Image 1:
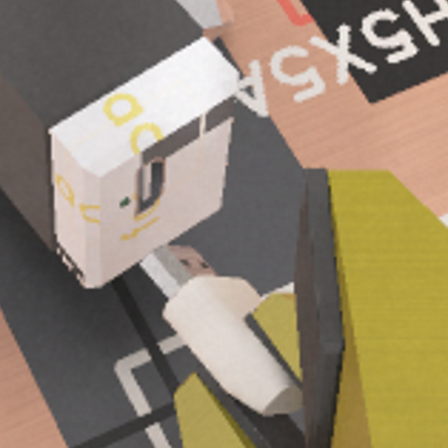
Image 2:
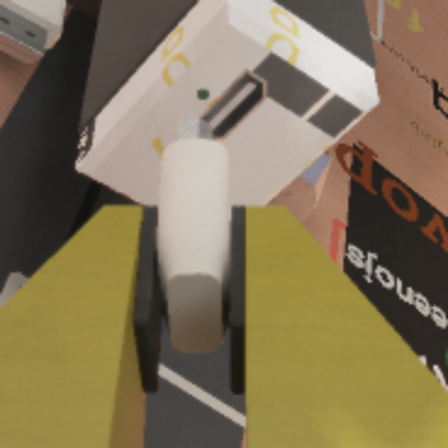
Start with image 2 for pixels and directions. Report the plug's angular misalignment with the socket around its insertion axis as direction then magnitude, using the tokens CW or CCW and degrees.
CCW 38.3

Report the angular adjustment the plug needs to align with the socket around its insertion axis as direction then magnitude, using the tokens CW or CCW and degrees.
CW 38.3

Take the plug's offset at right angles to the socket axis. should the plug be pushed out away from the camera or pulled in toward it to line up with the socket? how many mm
pushed out away from the camera, 1 mm

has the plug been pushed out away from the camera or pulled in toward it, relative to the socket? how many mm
pulled in toward the camera, 1 mm

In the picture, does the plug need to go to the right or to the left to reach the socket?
It needs to go to the right.

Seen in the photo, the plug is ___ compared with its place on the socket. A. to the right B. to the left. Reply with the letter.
B
